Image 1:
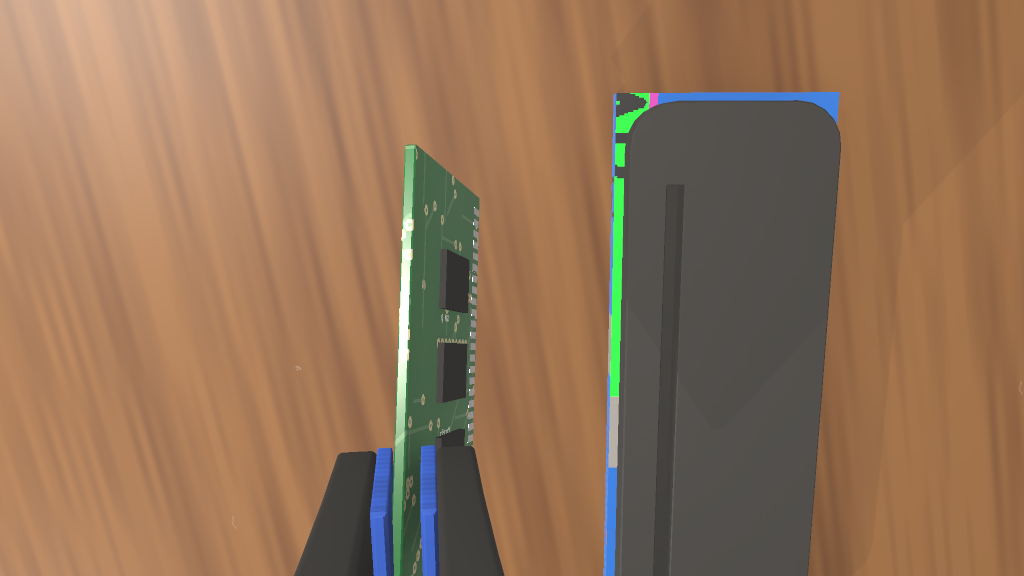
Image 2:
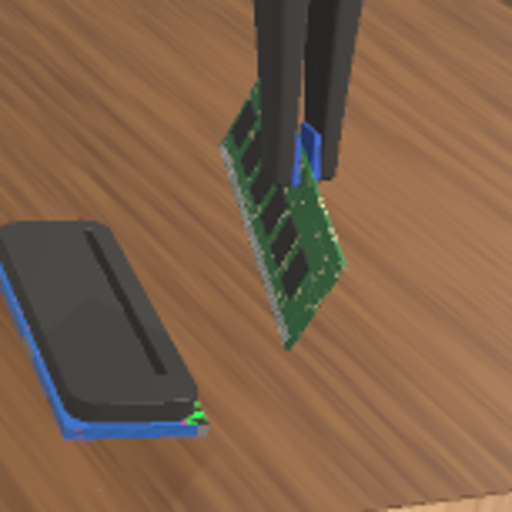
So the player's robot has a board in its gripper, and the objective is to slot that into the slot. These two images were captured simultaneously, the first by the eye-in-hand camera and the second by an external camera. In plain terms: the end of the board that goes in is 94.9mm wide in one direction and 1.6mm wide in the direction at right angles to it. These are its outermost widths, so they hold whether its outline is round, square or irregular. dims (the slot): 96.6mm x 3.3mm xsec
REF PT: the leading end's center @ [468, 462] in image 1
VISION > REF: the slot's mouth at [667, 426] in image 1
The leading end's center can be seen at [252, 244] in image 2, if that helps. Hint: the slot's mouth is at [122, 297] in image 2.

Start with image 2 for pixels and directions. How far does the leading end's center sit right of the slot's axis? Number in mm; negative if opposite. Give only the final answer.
36.8
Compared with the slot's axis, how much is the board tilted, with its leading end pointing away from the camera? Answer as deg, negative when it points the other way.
11
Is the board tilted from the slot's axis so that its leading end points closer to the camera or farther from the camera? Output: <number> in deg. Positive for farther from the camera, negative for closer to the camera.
11
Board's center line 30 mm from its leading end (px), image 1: [414, 493]
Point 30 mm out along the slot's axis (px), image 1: [704, 495]
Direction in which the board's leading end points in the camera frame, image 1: [0.19, 0.08, 0.98]
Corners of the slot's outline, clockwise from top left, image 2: [82, 231], [91, 231], [166, 372], [156, 372]
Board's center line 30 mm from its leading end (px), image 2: [295, 174]
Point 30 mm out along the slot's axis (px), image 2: [135, 215]
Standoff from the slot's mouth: 18.6 mm
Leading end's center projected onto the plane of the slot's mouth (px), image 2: [241, 295]
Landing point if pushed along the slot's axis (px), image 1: [473, 424]
